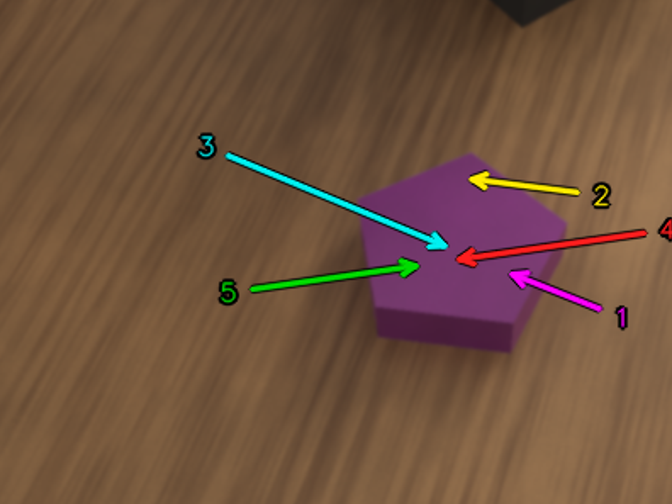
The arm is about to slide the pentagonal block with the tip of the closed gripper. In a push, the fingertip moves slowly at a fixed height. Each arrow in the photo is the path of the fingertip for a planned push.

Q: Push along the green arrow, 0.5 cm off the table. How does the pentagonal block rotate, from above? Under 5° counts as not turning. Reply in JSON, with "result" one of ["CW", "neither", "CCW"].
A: {"result": "neither"}
